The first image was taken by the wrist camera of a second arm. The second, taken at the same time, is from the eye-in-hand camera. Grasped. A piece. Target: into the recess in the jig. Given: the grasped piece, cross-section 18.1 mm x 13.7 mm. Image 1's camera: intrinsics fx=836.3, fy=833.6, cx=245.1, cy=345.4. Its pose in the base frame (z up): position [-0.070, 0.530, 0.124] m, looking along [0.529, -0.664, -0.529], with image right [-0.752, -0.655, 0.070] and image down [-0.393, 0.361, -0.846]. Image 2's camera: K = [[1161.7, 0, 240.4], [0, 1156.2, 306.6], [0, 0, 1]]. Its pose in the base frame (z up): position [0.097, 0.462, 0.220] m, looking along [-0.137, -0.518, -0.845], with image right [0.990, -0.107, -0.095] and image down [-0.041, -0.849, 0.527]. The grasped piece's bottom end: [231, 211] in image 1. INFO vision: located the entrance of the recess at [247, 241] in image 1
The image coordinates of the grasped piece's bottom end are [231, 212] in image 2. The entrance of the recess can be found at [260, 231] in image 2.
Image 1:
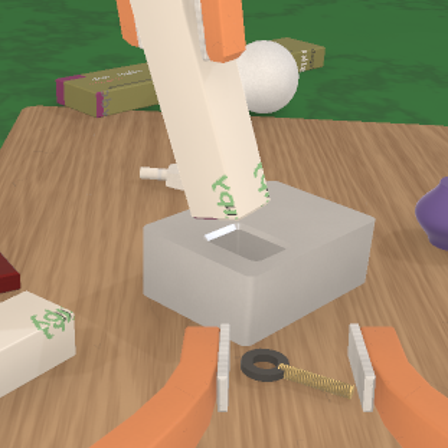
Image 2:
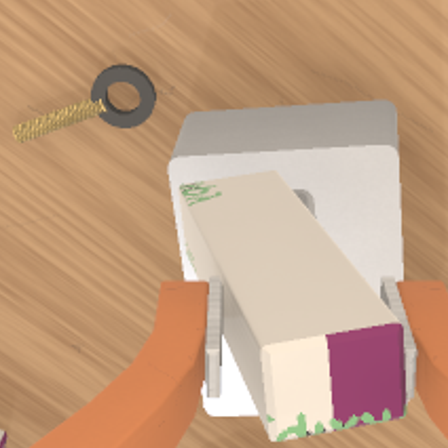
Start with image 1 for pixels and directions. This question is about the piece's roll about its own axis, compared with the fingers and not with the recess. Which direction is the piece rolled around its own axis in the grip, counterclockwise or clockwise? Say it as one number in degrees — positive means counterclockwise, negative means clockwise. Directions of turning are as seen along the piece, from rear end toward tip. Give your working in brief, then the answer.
Across its tip, its midline runs from [216, 220] to [245, 203]
Square in the fingers, that would run from [215, 219] to [247, 203]
So it's rolled about 6° counterclockwise
Answer: 6

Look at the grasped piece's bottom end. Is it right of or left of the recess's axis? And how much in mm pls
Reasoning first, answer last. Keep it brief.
Tip at [231, 211], recess at [247, 241]
Gap along the axis ≈ 13.3 mm
Pushed straight in, it lands at [228, 256]
Its miss has a component of 17.2 px left
Scale that way ≈ 3.52 px/mm
Offset = 17.2 / 3.52 = 4.9 mm
Answer: left, 4.9 mm

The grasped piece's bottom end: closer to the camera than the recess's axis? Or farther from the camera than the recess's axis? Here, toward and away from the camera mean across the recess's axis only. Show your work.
Image 1: tip at [231, 211], recess at [247, 241]
Image 2: tip at [231, 212], recess at [260, 231]
Let g be the gap along the axis, d the offset away from image 1's camera, and s the offset to the right in image 1
s ≈ -4.9 mm
In image 1 it looks 7.6 mm out along the axis: 0.91 g + 0.42 d = 7.6
In image 2 it looks -5.7 mm across the axis (right is positive): 0.81 d - 0.59 s = -5.7
Solving: g = 13.2 mm, d = -10.6 mm
Answer: closer

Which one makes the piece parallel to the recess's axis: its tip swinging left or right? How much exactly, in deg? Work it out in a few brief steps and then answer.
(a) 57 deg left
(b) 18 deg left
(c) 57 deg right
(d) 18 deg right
Tip at [231, 211]
50 mm back along its center line: [180, 20]
If it were straight, that would be at [244, 17]
The difference has a component of 64.4 px left
At about 4.15 px/mm, that's 64.4 / 4.15 = 15.5 mm
Its rear end leans asin(15.5 / 50) = 18° that way, so its tip points right
Answer: b

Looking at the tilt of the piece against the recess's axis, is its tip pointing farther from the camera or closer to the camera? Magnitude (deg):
closer, 6 deg
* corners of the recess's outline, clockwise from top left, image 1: [205, 237], [239, 224], [288, 245], [255, 259]
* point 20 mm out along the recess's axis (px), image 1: [252, 175]
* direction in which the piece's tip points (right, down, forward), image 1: [0.24, 0.87, 0.43]
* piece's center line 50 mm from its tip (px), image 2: [297, 319]
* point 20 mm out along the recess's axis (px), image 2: [251, 284]
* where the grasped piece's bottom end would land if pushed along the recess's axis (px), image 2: [238, 179]
